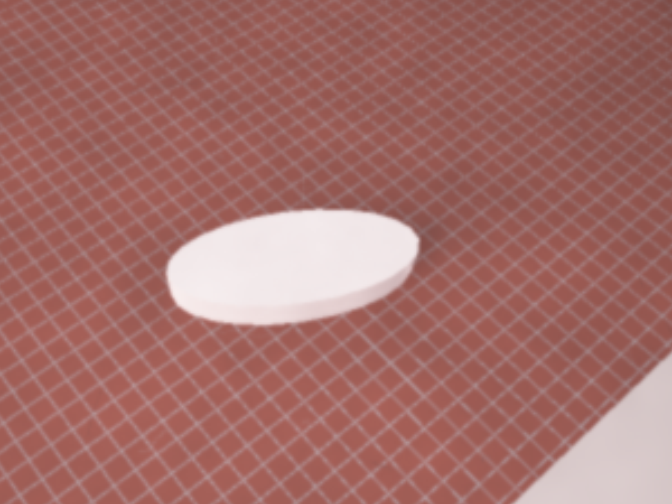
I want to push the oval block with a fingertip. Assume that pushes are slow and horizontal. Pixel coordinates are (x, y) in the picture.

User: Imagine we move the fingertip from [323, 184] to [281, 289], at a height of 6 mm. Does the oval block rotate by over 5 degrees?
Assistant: No
